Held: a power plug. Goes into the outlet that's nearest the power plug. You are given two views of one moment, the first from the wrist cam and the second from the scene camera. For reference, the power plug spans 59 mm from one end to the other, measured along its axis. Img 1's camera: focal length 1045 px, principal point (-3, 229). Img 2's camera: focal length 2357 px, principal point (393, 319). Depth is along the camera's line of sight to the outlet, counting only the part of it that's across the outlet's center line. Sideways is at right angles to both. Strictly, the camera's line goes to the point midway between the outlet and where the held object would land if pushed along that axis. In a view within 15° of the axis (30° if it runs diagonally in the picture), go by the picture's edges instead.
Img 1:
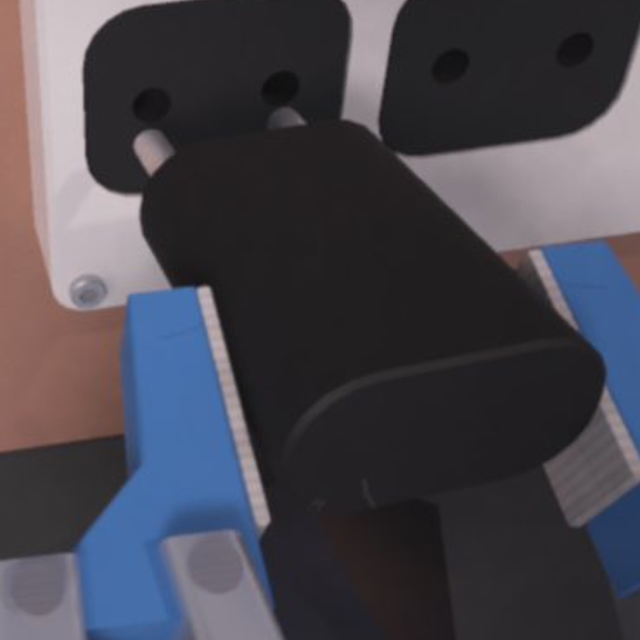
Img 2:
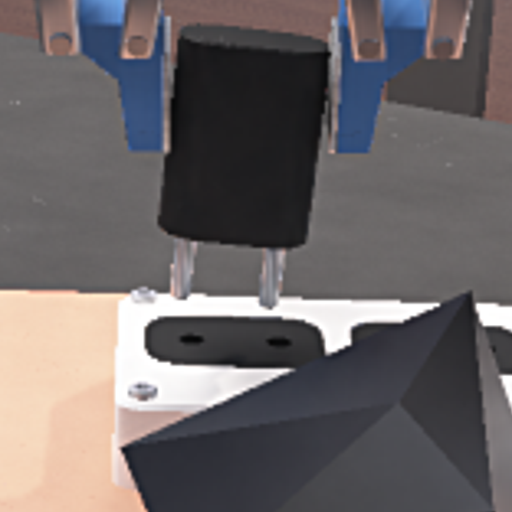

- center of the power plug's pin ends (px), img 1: (214, 130)
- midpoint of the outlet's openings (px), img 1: (216, 96)
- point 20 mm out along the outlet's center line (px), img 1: (262, 169)
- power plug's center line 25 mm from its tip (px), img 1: (292, 231)
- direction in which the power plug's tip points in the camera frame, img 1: [-0.19, -0.55, 0.81]
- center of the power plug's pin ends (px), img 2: (223, 301)
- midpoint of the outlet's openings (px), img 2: (235, 340)
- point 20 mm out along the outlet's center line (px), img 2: (239, 254)
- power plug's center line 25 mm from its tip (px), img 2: (237, 191)
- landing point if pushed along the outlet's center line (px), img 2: (221, 340)
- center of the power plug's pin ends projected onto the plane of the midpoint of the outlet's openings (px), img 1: (196, 100)
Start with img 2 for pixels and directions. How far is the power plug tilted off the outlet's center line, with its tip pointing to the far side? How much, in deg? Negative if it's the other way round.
-1
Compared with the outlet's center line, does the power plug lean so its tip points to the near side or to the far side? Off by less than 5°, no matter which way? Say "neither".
neither
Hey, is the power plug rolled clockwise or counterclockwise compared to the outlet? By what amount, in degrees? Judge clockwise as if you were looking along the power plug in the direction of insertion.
0°
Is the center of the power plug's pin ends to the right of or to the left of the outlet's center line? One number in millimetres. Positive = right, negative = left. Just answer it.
-2.9
